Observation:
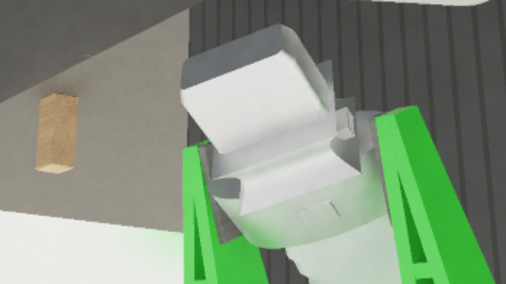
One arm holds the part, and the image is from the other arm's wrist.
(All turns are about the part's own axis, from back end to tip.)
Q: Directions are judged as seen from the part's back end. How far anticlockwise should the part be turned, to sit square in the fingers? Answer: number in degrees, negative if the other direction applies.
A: 18

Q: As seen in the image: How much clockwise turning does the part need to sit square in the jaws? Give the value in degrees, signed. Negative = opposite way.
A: 18
